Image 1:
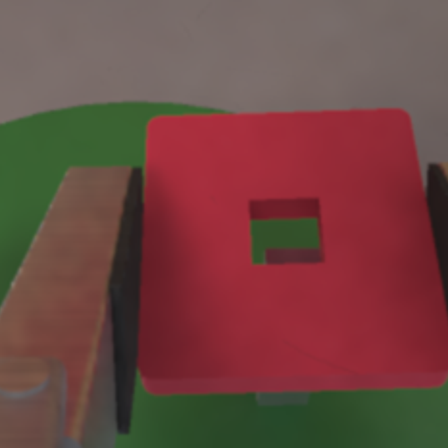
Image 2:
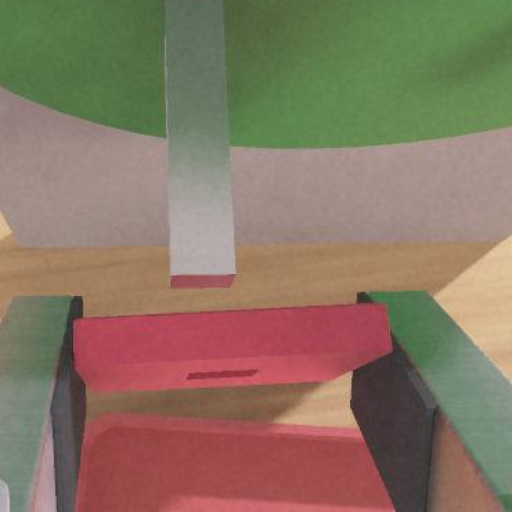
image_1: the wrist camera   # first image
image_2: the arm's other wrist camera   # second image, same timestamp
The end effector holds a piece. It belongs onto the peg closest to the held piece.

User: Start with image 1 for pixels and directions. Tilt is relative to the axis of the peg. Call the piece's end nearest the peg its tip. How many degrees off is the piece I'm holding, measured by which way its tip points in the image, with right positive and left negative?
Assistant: 2°
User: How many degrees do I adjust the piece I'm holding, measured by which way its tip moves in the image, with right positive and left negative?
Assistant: -2°
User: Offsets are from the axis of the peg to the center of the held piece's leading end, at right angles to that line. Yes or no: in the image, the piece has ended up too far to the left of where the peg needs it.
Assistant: Yes
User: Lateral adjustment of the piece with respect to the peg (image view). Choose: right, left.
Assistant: Right
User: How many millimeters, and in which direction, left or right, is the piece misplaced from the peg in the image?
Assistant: 2.3 mm, left
